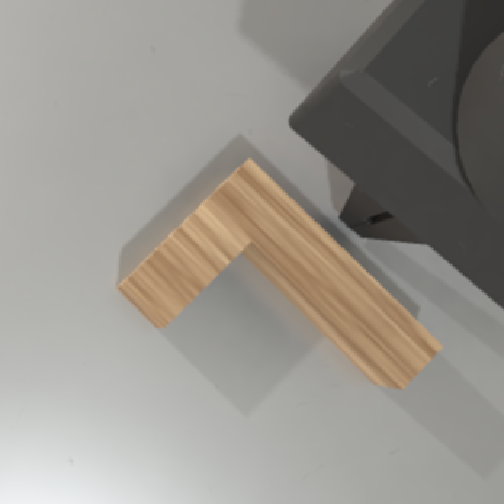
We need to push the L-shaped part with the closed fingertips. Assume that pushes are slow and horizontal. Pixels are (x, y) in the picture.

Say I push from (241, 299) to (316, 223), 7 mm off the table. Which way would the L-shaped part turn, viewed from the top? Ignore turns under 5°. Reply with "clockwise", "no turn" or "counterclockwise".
no turn
